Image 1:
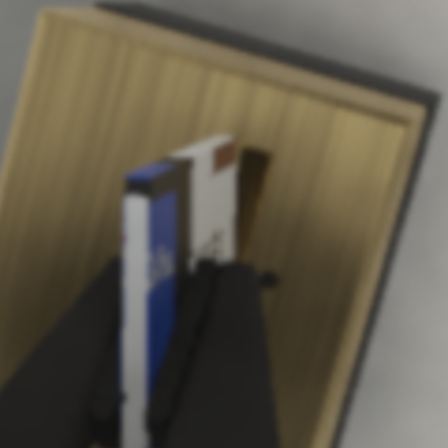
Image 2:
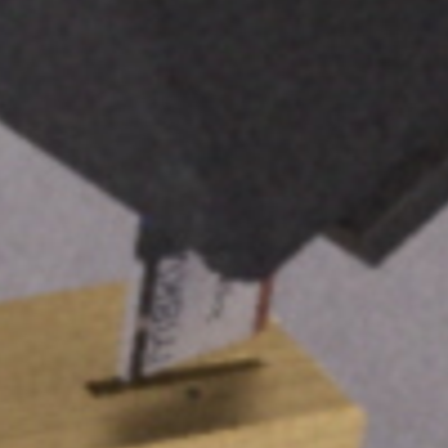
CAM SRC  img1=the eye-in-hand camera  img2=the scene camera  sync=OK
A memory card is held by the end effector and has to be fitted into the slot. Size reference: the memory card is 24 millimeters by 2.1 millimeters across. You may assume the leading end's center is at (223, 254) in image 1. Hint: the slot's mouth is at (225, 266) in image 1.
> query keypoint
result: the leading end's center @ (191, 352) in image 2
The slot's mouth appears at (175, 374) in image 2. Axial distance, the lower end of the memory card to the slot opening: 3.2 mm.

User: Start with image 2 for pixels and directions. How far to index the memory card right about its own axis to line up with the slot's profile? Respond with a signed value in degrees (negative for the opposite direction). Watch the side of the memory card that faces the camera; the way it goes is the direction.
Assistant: -13

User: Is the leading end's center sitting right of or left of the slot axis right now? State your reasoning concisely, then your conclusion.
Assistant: Leading end at (191, 352), slot at (175, 374)
Gap along the axis ≈ 3.2 mm
Pushed straight in, it lands at (188, 372)
Its miss has a component of 12.1 px right
Scale that way ≈ 7.7 px/mm
Offset = 12.1 / 7.7 = 1.6 mm
So: right
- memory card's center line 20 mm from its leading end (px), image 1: (173, 296)
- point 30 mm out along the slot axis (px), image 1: (147, 335)
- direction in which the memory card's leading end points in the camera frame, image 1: [0.00, -0.16, 0.99]
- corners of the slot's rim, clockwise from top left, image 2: (85, 384), (254, 353), (265, 365), (95, 396)
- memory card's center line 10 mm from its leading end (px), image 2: (201, 290)
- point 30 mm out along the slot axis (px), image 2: (206, 182)
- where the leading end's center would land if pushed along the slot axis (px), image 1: (229, 249)
